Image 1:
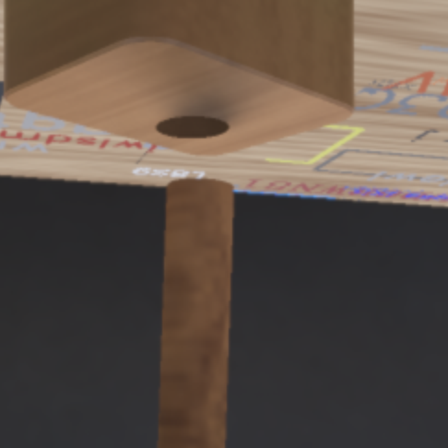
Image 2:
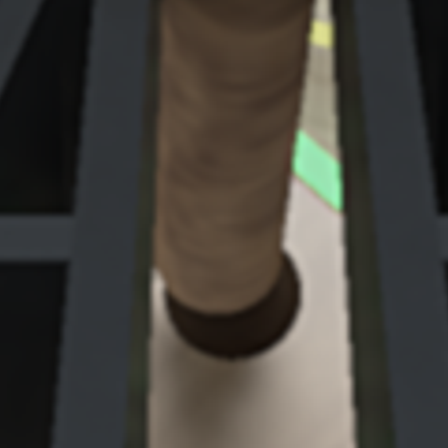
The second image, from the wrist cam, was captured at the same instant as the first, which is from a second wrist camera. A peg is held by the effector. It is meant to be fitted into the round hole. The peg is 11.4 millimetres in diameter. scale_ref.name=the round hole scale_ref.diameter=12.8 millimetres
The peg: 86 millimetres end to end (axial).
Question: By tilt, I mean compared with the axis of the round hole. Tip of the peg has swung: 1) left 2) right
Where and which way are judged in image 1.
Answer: 2
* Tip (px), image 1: x=200, y=186
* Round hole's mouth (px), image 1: x=192, y=127
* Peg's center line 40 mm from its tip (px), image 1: x=192, y=419
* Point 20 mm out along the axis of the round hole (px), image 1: x=192, y=243
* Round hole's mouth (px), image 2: x=233, y=292
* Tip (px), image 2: x=217, y=248
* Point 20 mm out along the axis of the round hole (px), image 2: x=233, y=203
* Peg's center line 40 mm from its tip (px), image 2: x=235, y=38
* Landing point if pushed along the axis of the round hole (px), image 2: x=218, y=292
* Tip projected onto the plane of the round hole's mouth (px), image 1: x=200, y=127

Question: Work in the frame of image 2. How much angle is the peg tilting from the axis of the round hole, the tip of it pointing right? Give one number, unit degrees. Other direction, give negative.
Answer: -2
